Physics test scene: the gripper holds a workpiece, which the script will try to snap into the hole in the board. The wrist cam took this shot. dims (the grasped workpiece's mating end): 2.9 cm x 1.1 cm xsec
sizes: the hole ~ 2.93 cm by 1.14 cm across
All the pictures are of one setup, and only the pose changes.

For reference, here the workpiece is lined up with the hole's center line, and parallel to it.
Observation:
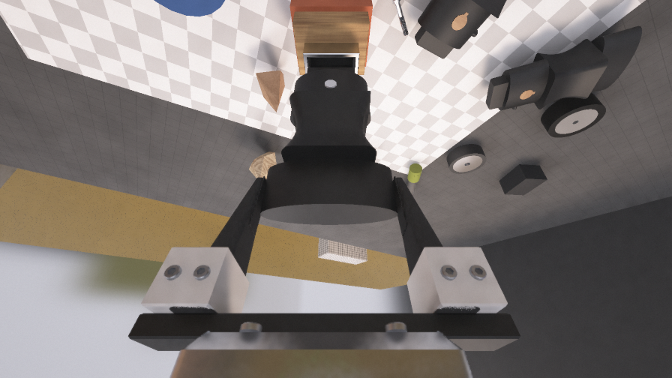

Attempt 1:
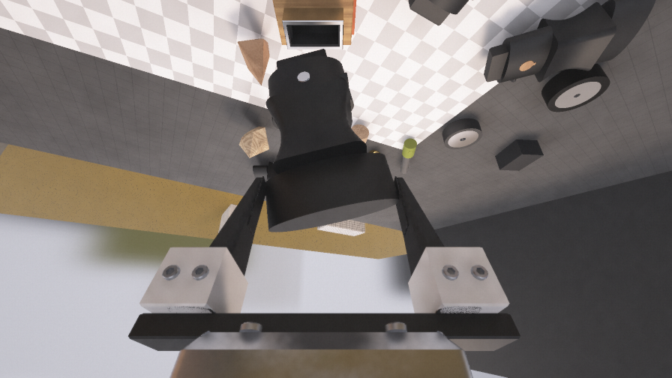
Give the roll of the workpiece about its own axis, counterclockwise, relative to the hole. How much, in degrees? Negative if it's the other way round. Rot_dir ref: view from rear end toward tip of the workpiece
8
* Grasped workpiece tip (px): (302, 62)
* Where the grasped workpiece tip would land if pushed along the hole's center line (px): (304, 44)

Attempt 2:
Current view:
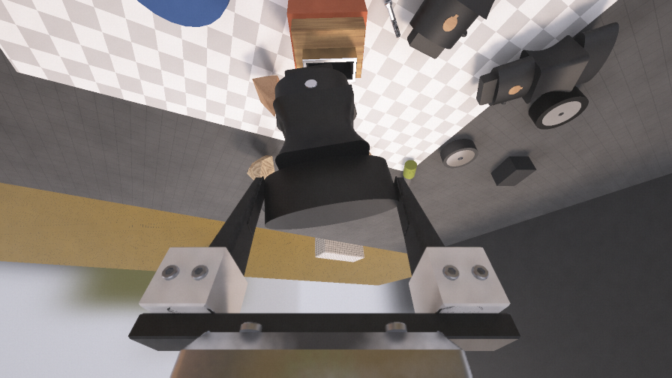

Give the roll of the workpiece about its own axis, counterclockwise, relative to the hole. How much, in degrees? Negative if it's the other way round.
3
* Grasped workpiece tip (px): (309, 74)
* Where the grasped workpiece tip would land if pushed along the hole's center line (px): (309, 64)

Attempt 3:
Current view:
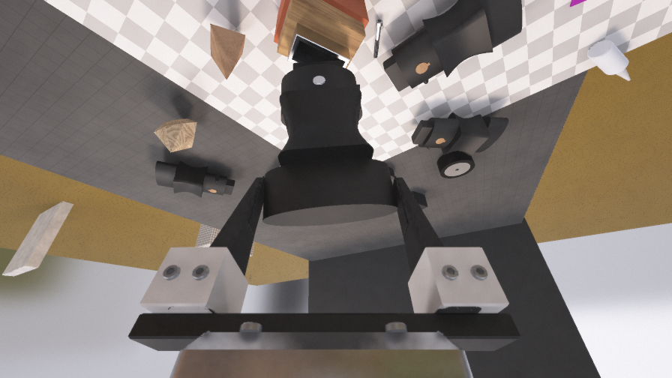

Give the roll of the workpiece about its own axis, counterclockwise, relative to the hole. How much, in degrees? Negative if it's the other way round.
27
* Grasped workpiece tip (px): (317, 69)
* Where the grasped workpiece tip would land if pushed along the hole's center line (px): (317, 63)

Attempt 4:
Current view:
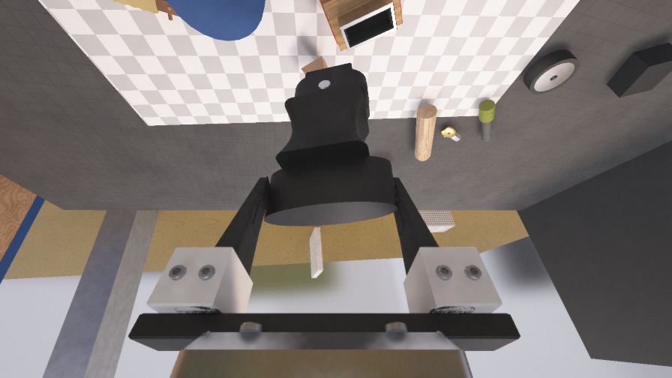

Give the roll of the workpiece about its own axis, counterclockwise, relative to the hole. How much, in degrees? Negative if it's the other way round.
-9
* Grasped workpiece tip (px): (330, 75)
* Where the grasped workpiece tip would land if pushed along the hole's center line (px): (326, 47)

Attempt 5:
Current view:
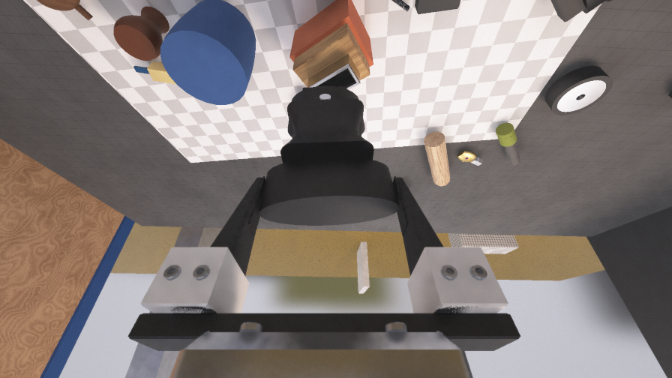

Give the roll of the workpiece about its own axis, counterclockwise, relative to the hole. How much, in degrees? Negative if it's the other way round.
-32
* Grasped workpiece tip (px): (324, 94)
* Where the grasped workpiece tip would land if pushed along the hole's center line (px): (325, 80)

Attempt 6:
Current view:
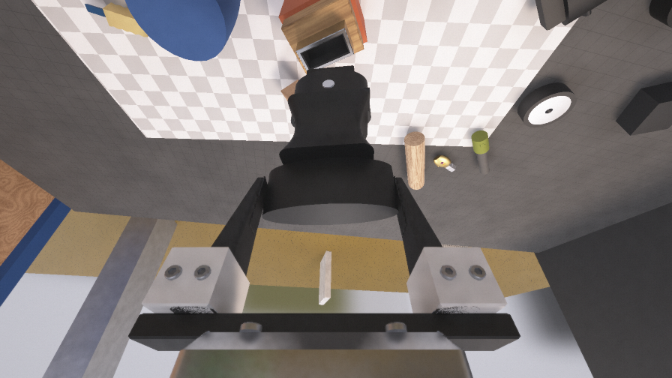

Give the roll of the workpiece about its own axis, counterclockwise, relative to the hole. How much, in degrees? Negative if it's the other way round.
-18
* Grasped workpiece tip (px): (331, 75)
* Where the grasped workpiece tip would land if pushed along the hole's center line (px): (331, 58)

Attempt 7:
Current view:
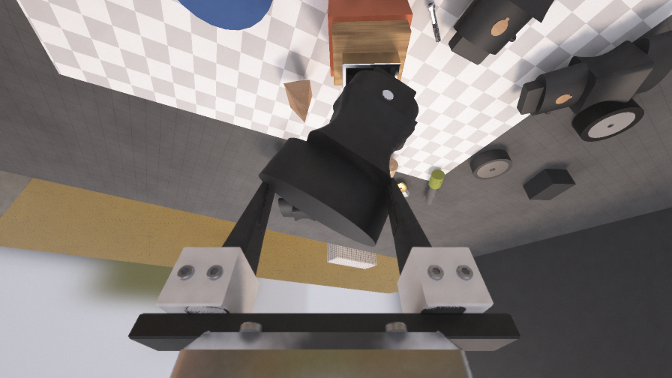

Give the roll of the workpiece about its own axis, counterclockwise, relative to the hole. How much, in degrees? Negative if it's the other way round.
-20
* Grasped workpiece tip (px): (392, 85)
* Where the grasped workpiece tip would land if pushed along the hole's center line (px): (391, 77)
